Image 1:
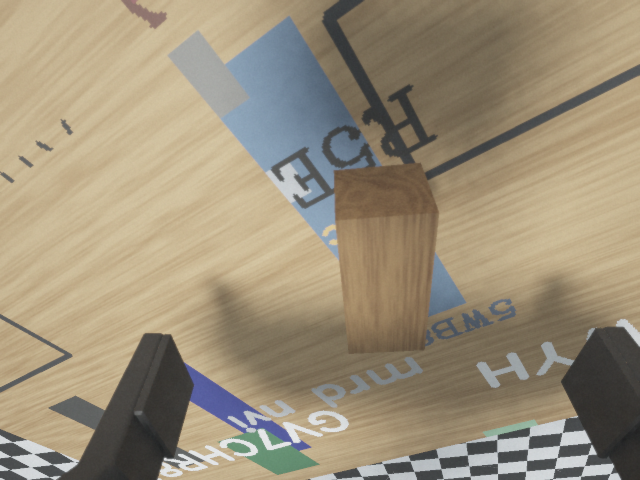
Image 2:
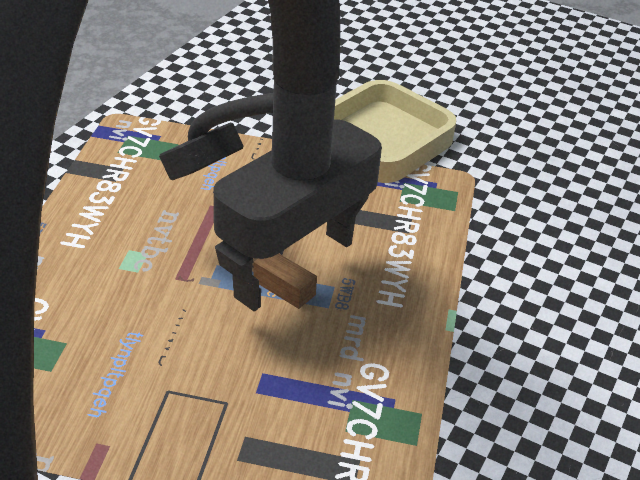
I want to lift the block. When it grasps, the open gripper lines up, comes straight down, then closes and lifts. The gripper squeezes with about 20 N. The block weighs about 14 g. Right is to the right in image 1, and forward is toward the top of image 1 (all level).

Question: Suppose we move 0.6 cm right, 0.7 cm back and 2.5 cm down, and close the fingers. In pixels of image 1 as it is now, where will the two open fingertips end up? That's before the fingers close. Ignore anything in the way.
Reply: (230, 304) and (548, 299)

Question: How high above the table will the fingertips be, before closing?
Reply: 0.6 cm

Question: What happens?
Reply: It's held firmly, and lifts cleanly.

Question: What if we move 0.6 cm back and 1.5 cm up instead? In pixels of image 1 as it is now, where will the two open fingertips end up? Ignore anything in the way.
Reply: (172, 428) and (596, 425)

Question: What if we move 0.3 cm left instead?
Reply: (172, 359) and (563, 355)

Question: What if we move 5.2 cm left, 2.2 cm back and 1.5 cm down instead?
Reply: (53, 357) and (358, 354)

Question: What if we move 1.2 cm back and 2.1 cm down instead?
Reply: (211, 323) and (525, 318)
